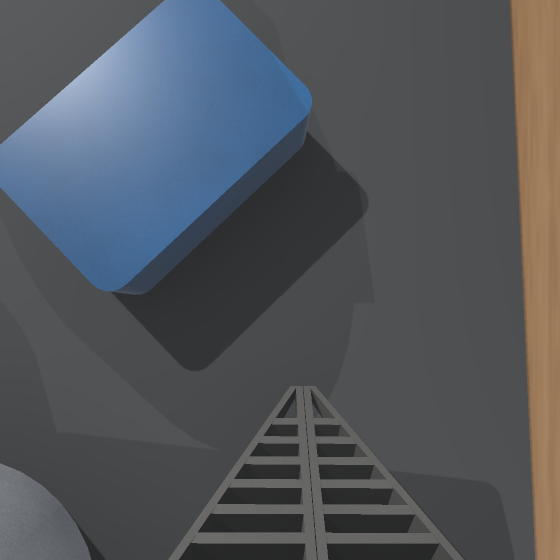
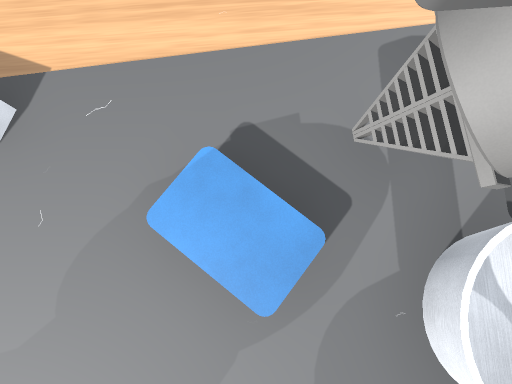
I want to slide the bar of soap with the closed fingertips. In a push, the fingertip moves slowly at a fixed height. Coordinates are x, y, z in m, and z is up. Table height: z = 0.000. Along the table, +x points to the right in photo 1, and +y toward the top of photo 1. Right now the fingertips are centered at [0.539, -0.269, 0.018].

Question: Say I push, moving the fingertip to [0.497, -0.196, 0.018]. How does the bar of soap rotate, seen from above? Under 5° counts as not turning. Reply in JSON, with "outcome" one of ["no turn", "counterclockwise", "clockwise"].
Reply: {"outcome": "no turn"}
